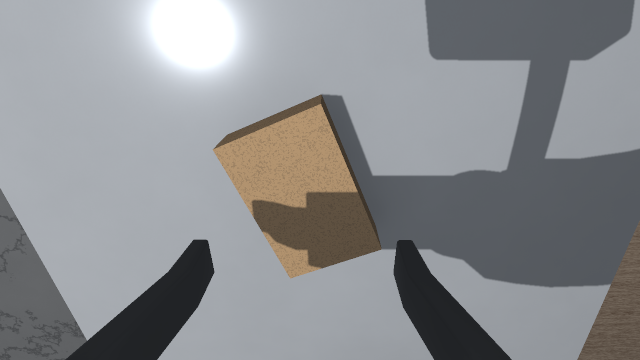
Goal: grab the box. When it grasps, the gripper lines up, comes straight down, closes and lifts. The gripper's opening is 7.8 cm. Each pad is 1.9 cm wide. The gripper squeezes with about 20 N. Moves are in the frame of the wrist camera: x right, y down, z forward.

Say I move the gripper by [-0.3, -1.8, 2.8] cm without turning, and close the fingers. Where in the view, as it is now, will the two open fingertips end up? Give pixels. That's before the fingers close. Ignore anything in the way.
[225, 208] and [375, 209]

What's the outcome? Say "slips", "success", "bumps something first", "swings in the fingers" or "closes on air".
closes on air
